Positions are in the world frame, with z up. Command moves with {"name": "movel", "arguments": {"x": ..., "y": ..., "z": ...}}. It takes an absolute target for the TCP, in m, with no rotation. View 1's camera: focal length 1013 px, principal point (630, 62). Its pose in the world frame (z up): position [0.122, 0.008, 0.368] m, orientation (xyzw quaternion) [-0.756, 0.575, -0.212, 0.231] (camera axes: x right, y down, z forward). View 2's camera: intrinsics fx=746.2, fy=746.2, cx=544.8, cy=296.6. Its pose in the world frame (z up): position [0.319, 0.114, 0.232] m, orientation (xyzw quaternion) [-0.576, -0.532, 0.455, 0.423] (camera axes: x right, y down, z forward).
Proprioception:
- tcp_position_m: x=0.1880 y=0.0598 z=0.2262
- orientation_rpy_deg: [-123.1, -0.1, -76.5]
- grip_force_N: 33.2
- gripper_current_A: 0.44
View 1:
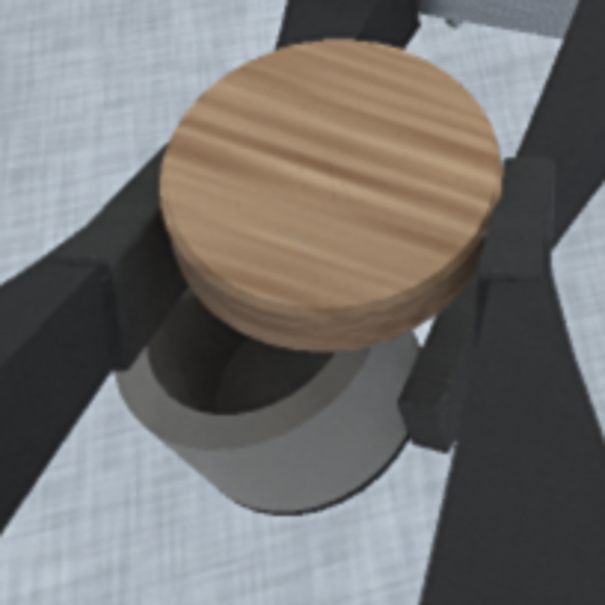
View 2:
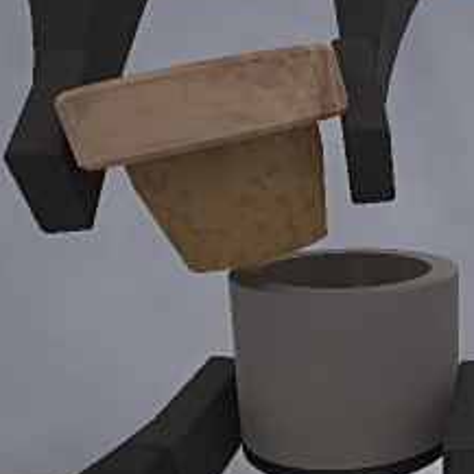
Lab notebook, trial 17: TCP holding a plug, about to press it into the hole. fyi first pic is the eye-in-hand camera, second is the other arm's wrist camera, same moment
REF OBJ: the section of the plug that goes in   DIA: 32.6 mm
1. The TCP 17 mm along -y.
{"name": "movel", "arguments": {"x": 0.1880, "y": 0.0428, "z": 0.2262}}
